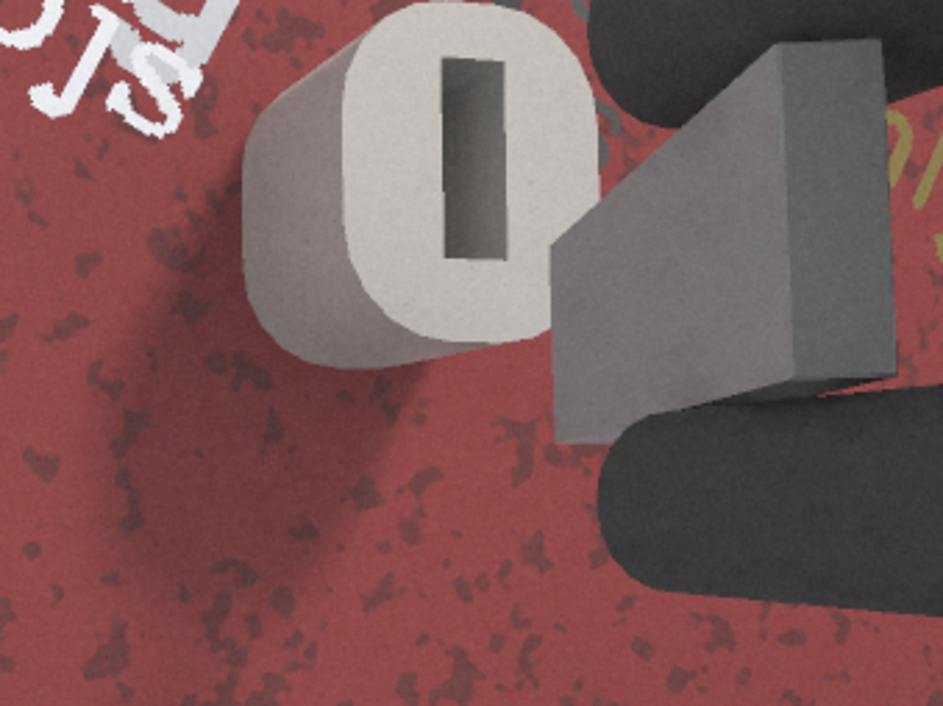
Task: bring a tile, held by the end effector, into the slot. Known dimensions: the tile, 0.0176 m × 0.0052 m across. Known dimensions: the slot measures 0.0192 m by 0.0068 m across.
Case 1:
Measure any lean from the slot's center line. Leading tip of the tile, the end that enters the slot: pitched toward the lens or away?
Away
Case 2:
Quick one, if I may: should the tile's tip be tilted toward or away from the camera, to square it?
Toward
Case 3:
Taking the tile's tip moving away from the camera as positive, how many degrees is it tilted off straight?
21°
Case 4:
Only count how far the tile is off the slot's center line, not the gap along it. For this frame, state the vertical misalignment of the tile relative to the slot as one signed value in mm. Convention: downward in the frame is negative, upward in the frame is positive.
-19.2 mm
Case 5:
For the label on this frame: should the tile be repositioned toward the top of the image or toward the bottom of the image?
Top
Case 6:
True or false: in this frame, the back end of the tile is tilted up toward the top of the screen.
True
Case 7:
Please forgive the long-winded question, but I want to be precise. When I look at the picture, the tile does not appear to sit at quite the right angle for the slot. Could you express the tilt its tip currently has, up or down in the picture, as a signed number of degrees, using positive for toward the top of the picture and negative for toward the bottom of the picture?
-8°
